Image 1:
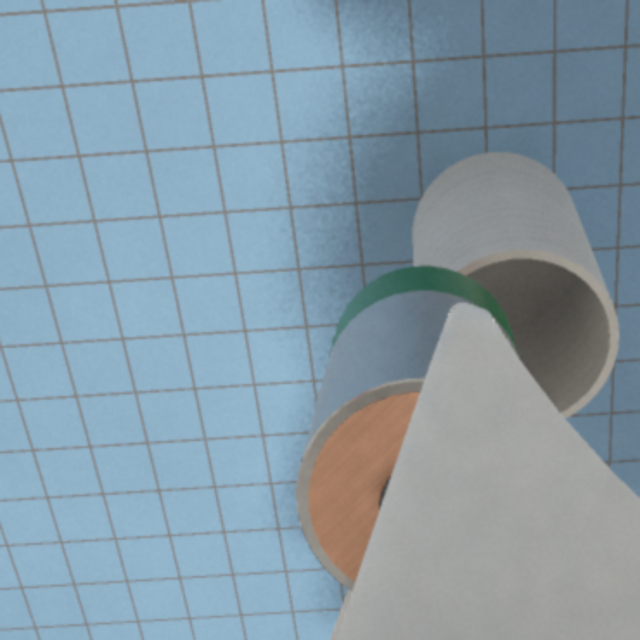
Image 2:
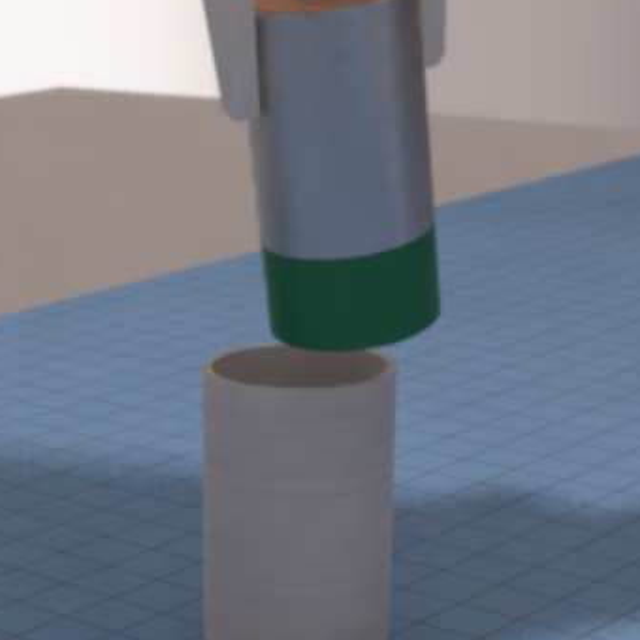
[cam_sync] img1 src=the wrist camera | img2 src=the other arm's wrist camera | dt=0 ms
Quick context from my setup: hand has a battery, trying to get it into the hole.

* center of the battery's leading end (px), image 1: (423, 355)
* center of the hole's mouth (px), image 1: (517, 345)
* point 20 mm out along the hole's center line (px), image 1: (530, 411)
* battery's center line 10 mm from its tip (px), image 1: (423, 377)
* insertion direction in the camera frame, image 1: [-0.02, -0.55, 0.83]
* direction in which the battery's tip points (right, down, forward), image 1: [0.00, -0.39, 0.92]
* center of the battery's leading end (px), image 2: (354, 320)
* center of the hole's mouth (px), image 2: (299, 365)
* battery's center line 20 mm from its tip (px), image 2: (343, 193)
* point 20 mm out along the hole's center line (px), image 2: (300, 241)
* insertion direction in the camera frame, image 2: [0.04, 0.93, 0.37]
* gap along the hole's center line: 10.1 mm
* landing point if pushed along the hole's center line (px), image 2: (353, 384)
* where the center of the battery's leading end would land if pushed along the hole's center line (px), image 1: (422, 324)
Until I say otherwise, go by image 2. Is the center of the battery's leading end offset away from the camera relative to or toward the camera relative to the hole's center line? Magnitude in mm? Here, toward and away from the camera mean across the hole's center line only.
12.4 mm toward
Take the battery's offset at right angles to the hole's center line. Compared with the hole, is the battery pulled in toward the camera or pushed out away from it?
Pulled in
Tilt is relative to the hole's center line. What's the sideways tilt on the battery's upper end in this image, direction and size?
Left, 6.0°
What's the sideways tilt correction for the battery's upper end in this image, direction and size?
Right, 6.0°
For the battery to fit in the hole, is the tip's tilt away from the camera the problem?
Yes
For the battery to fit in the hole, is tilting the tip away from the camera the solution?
No
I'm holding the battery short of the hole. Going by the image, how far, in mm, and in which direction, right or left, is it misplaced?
8.5 mm, right
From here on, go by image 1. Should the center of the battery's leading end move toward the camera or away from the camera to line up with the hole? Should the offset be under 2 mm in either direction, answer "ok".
away
